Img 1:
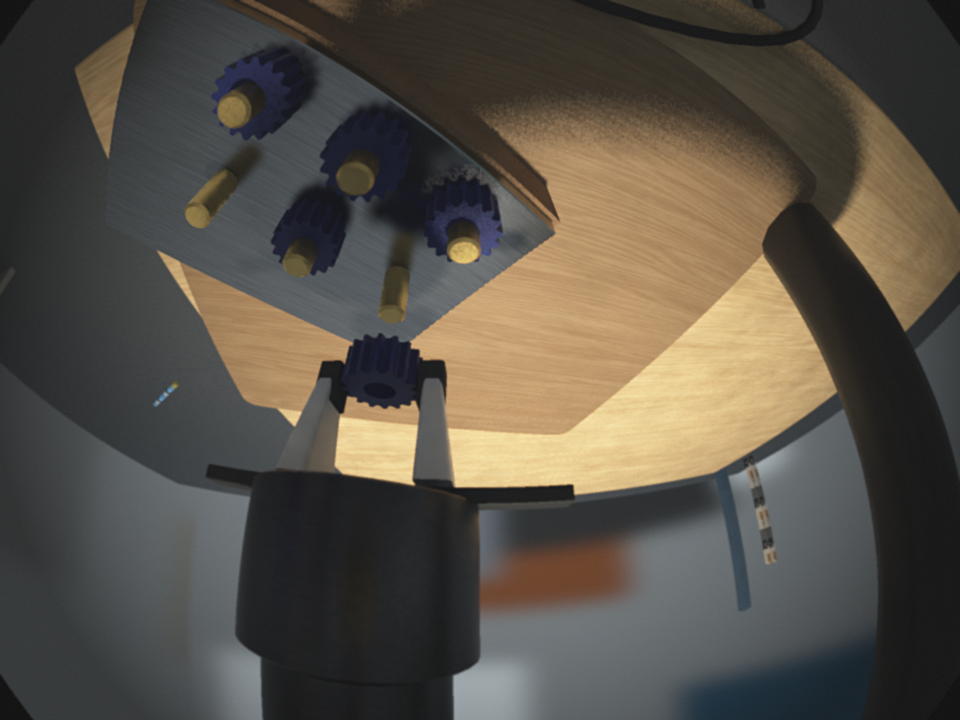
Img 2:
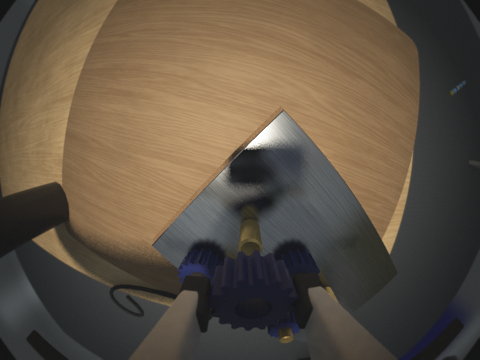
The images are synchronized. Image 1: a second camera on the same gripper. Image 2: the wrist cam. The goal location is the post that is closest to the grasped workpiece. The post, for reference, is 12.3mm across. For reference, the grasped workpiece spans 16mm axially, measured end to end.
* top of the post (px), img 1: (391, 316)
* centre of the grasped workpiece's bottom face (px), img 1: (385, 356)
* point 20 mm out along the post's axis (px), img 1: (386, 354)
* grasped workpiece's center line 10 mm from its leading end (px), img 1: (381, 378)
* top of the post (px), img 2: (250, 250)
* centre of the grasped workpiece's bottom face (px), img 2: (251, 280)
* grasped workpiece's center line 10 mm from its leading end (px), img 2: (252, 298)
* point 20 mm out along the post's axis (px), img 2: (251, 275)
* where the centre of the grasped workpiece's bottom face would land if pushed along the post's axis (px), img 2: (250, 251)
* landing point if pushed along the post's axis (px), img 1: (390, 315)

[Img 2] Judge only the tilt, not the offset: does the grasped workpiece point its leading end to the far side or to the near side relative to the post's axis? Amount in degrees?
1° to the near side

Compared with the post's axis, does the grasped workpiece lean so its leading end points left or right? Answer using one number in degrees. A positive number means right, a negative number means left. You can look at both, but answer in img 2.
-2

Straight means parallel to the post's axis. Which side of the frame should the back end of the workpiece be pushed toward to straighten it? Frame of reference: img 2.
Left

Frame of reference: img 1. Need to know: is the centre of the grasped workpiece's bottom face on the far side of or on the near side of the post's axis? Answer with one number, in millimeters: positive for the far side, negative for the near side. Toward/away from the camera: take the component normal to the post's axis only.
-0.8
